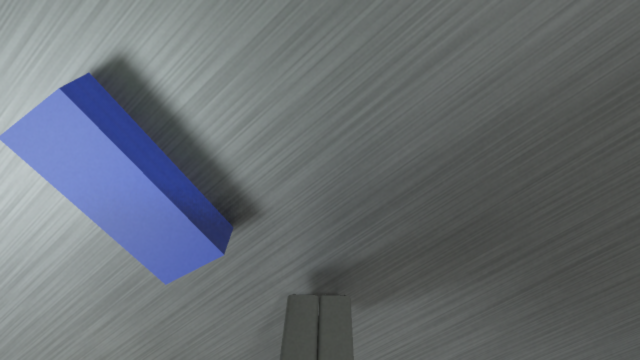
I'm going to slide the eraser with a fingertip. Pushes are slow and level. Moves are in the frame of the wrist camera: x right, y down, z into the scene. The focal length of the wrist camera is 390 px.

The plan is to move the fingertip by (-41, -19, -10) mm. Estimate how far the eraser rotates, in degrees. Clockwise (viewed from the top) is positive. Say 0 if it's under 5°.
21
